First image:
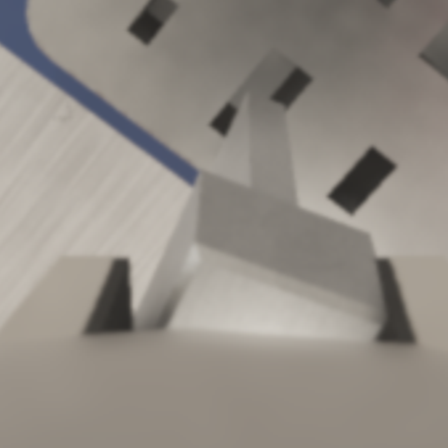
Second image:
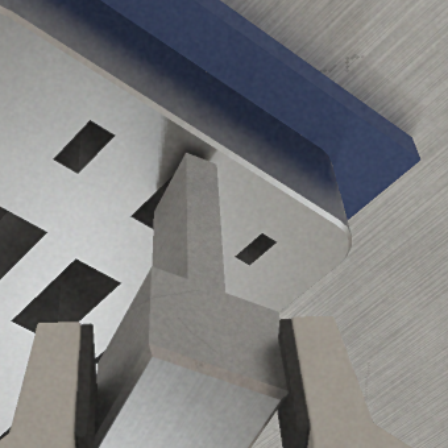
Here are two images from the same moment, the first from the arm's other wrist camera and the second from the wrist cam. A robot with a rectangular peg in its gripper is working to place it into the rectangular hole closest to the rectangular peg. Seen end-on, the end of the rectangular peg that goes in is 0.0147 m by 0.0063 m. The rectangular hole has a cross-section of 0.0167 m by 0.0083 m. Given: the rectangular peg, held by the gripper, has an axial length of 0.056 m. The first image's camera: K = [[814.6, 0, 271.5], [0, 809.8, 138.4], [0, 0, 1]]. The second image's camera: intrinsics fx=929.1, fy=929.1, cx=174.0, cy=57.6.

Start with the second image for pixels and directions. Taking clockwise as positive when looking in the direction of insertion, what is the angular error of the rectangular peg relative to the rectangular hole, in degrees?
-15°

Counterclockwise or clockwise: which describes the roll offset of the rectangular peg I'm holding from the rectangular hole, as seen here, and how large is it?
Counterclockwise, 15°.

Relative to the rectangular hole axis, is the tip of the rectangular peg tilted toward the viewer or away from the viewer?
away

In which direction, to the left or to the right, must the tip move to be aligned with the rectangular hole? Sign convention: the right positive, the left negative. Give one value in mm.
-2

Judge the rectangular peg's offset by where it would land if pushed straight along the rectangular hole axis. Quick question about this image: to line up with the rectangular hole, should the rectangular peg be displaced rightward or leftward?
It should be displaced leftward.

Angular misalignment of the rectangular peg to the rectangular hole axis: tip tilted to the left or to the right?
right

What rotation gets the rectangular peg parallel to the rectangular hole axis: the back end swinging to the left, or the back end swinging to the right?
right

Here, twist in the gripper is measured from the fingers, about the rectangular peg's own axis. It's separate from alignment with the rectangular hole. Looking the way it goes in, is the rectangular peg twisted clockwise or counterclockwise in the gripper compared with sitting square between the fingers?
It's twisted clockwise in the gripper.

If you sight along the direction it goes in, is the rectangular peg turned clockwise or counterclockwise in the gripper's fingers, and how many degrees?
Clockwise, 24 degrees

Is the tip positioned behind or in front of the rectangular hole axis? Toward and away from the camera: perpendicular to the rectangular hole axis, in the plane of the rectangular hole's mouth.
in front

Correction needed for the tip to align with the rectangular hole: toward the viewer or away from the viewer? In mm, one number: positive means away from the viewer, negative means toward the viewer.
5
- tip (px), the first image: (247, 137)
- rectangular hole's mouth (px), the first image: (260, 102)
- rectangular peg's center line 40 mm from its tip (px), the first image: (250, 278)
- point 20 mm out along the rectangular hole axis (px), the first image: (258, 139)
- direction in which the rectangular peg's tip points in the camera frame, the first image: [-0.04, -0.41, 0.91]
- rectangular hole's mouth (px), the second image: (173, 200)
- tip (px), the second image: (185, 188)
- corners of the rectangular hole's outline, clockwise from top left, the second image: (130, 216), (184, 164), (218, 184), (163, 235)
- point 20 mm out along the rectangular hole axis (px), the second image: (177, 278)
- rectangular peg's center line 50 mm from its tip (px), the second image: (187, 393)
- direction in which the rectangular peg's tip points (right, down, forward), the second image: [0.00, -0.45, 0.89]
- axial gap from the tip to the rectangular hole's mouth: 2 mm
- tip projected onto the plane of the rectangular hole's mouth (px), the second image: (184, 180)
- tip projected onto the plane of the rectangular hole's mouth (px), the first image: (247, 133)

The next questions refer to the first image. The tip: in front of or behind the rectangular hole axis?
behind

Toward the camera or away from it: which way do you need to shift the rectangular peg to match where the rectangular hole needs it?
Toward

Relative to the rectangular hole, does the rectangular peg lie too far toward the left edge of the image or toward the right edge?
It lies too far toward the left edge.
